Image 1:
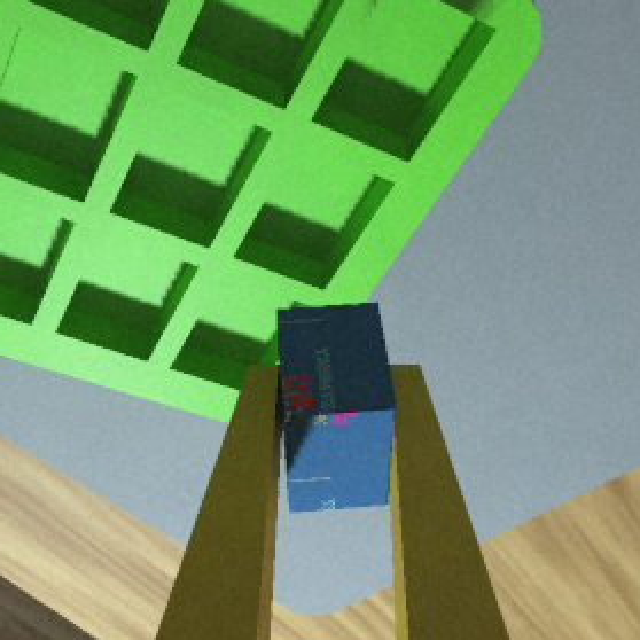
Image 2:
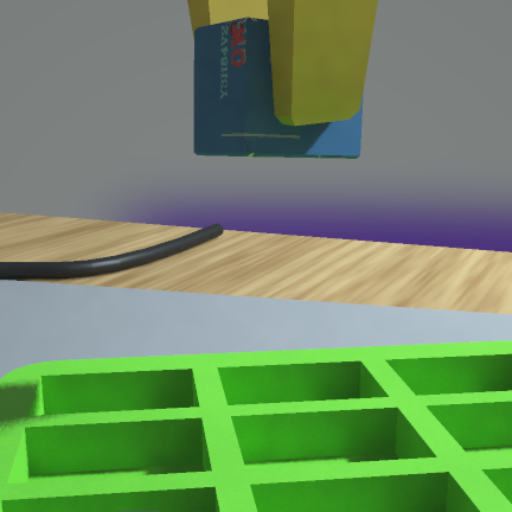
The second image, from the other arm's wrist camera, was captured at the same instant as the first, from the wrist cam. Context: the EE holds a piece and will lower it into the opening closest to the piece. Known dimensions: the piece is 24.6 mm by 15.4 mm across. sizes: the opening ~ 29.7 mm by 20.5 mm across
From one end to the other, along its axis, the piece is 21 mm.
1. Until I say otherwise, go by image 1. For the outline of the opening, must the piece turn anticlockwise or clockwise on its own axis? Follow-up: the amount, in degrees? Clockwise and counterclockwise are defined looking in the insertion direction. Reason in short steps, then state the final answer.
Across its leading end, its midline runs from (281, 360) to (371, 354)
Matched to the opening, that would run from (285, 346) to (366, 367)
So it's rolled about 27° anticlockwise
Final answer: clockwise, 27 degrees
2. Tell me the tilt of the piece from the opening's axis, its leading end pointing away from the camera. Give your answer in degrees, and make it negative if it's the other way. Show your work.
If it were straight, the piece would be seen about 45° from end-on
It's seen about 49° from end-on
Its tail end leans 49 - 45 = 4° further from the camera, so its leading end points nearer to the camera
Final answer: -4
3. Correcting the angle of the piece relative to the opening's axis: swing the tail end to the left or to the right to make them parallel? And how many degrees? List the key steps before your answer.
Leading end at (326, 357)
20 mm back along its center line: (339, 459)
If it were straight, that would be at (331, 454)
The difference has a component of 7.6 px to the right
At about 6.87 px/mm, that's 7.6 / 6.87 = 1.1 mm
Its tail end leans asin(1.1 / 20) = 3° that way, so its leading end points to the left
Final answer: left, 3 degrees
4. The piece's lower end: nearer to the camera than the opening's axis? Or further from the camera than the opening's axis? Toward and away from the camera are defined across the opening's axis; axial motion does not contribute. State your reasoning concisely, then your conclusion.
Image 1: leading end at (326, 357), opening at (311, 221)
Image 2: leading end at (277, 157), opening at (299, 381)
Let g be the gap along the axis, d the offset away from image 1's camera, and s the offset to the right in image 1
s ≈ 1.4 mm
In image 1 it looks 21.7 mm out along the axis: 0.6 g + 0.8 d = 21.7
In image 2 it looks 39.0 mm out along the axis: 0.94 g + 0.22 d + 0.27 s = 39.0
Solving: g = 42.1 mm, d = -4.5 mm
Final answer: nearer
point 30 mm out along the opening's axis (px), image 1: (316, 326)
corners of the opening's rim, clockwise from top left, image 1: (297, 142), (395, 183), (324, 290), (232, 257)
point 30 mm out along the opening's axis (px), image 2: (301, 225)
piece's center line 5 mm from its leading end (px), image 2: (278, 127)
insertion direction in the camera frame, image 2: [0.00, 0.95, 0.32]
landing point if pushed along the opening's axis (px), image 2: (275, 384)
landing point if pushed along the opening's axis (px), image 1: (318, 201)
